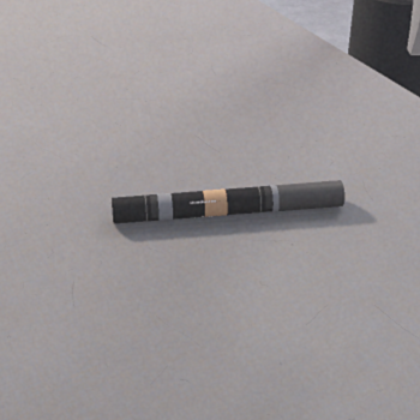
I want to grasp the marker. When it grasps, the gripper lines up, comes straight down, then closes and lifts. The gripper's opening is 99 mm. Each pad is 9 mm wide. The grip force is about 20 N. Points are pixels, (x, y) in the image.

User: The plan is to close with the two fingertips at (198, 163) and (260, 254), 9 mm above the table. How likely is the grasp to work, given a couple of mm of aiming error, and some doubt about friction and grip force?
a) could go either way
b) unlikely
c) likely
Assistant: a
